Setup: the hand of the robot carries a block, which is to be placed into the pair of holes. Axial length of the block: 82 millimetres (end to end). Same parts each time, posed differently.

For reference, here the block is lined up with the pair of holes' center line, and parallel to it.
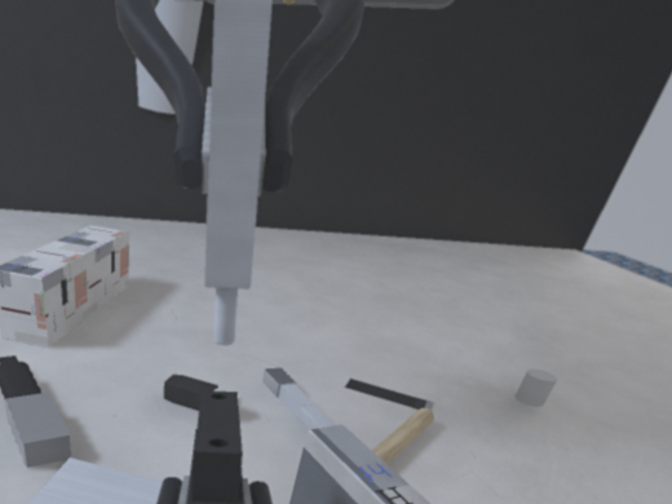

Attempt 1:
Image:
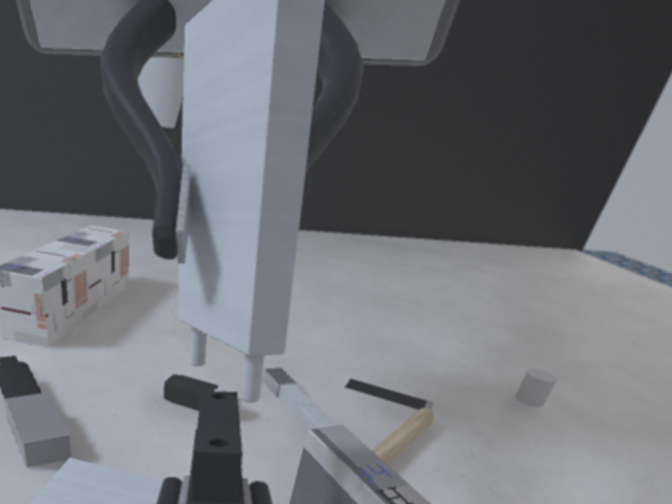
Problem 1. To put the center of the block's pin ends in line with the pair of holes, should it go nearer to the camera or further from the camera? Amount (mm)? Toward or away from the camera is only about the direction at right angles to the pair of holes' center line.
nearer, 5.0 mm
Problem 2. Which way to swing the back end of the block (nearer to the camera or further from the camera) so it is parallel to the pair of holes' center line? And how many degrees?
nearer, 1°
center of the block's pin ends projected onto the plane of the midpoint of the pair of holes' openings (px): (219, 410)

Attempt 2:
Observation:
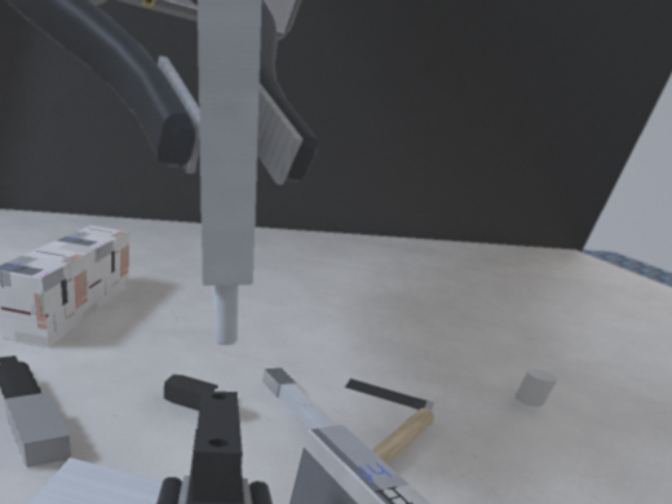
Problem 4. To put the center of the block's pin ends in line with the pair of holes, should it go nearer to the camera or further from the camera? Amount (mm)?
further, 8.2 mm
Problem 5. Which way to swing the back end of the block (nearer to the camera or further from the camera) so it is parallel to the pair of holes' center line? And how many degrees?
further, 4°
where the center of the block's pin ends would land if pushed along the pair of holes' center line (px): (217, 428)

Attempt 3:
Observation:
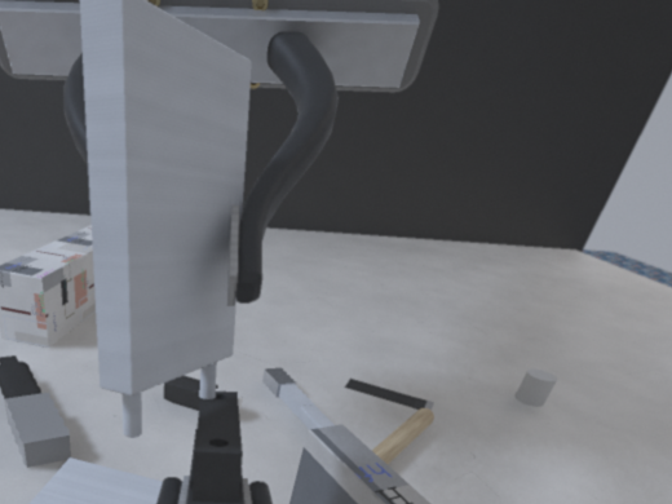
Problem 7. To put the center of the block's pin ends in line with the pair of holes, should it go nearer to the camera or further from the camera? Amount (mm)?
0.0 mm
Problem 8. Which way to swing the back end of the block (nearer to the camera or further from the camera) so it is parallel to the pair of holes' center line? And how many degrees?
0°
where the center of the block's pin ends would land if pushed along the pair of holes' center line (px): (173, 415)
